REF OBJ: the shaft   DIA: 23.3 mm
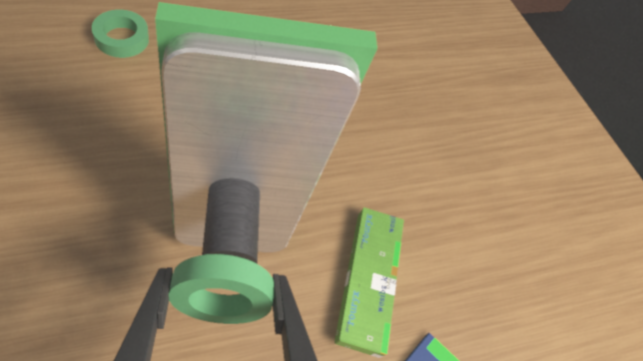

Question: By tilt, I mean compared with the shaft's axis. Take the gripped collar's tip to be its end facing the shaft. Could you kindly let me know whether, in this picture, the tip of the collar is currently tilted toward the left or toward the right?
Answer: The tip is tilted toward the right.
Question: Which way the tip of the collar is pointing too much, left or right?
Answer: It points too much to the right.
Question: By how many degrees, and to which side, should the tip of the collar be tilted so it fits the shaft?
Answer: 2° to the left
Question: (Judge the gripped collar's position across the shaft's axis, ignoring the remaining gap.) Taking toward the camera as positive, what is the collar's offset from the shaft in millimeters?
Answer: 6.4 mm
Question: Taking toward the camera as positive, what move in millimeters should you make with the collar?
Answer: -6.4 mm
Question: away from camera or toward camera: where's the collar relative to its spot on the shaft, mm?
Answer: toward camera, 6.4 mm
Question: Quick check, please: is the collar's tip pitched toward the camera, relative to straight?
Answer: No
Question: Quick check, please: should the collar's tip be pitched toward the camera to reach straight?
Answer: Yes
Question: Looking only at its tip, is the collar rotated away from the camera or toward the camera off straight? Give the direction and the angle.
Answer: Away from the camera, 8°
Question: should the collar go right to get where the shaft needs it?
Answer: yes
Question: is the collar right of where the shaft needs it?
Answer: no
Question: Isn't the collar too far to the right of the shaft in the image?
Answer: No
